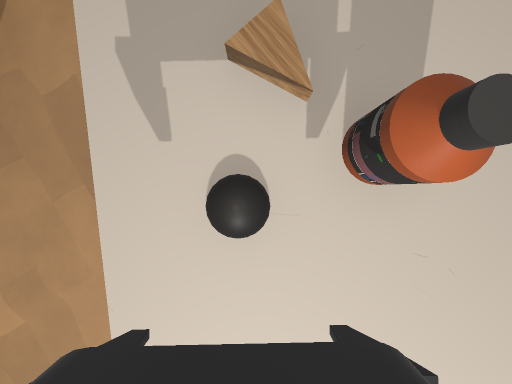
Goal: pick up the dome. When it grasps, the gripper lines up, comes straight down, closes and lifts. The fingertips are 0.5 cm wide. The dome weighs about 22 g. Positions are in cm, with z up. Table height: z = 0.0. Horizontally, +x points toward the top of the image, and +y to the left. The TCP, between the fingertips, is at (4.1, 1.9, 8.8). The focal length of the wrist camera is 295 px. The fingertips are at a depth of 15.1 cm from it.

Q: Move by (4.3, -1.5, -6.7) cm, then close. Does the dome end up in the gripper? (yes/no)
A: no

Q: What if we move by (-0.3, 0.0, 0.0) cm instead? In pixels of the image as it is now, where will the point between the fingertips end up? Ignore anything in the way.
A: (239, 338)

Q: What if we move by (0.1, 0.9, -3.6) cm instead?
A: (227, 303)

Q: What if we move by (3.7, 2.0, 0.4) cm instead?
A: (198, 261)

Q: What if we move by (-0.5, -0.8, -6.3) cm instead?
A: (255, 296)

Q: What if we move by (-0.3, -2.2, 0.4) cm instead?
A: (284, 342)
